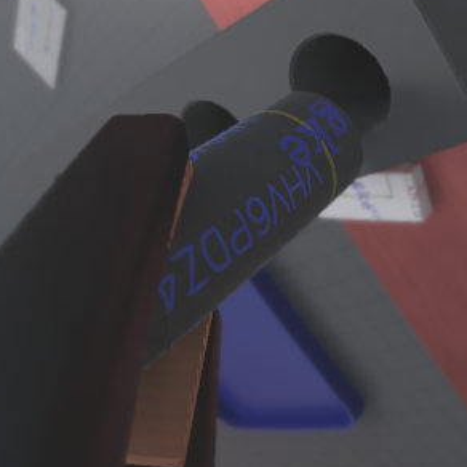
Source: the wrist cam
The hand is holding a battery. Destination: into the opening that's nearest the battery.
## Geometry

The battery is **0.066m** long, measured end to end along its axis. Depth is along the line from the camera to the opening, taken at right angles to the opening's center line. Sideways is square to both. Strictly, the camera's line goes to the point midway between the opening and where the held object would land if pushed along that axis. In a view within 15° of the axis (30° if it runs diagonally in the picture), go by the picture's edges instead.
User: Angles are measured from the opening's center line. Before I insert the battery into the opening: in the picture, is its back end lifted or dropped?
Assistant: Lifted
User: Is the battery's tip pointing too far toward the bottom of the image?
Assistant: Yes
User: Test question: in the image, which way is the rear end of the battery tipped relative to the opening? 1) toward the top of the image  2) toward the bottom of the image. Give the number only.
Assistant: 1
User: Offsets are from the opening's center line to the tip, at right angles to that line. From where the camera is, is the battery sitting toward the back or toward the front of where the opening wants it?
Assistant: back
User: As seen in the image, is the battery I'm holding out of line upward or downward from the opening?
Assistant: downward
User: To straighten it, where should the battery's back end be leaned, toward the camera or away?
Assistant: It should be leaned away from the camera.
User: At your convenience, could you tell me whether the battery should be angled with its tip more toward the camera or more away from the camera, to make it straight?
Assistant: Toward
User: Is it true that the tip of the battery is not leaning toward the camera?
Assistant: Yes
